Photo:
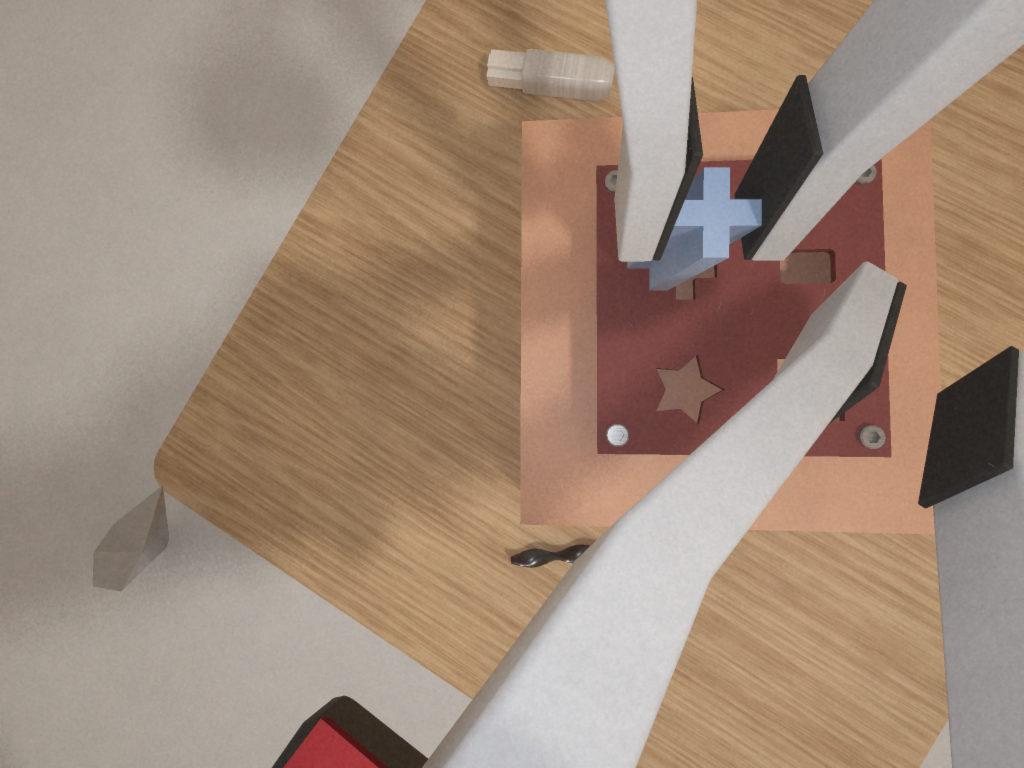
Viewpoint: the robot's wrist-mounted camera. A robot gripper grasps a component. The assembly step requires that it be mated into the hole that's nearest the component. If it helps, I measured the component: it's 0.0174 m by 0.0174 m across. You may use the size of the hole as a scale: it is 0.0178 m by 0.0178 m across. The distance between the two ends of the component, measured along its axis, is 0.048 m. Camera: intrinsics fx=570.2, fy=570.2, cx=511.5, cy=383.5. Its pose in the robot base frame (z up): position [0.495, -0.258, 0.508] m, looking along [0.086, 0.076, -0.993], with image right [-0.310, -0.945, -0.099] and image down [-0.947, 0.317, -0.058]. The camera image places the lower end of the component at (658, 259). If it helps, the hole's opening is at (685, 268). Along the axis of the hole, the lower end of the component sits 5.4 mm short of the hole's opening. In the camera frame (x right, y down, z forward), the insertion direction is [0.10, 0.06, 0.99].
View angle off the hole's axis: 18 deg
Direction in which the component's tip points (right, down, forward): [0.02, -0.03, 1.00]
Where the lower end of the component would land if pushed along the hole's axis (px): (655, 264)
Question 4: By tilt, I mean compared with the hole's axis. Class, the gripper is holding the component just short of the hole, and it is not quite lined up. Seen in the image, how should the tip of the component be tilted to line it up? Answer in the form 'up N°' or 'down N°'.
down 5°
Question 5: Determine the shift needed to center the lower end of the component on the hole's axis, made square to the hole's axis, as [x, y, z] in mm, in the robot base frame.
[-4.1, -7.4, 0.0]
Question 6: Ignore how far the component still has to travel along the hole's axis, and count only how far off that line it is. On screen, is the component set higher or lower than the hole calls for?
higher
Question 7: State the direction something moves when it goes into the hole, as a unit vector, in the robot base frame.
[0.00, 0.00, -1.00]
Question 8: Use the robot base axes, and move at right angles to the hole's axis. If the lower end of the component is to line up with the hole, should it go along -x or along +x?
-x
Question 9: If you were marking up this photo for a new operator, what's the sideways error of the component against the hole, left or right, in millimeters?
Left, 8.3 mm
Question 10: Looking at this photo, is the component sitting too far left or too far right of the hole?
It's sitting too far left.
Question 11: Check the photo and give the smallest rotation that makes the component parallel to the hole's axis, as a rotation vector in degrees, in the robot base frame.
[-2, 6, 0]
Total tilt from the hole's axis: 7 deg
